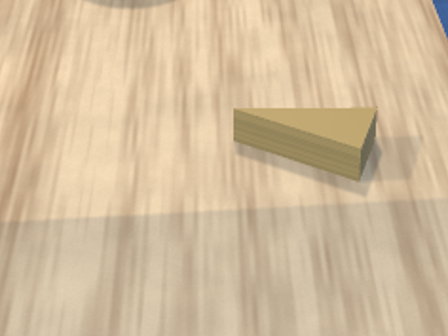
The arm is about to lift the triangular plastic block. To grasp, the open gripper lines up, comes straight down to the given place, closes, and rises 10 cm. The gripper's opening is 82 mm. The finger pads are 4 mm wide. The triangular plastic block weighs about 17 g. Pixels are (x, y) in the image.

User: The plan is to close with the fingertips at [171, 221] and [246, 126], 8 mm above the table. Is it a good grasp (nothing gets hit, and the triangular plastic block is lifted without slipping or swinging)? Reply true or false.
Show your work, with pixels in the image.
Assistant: Way in: a finger hits the triangular plastic block at [242, 109].
Answer: false
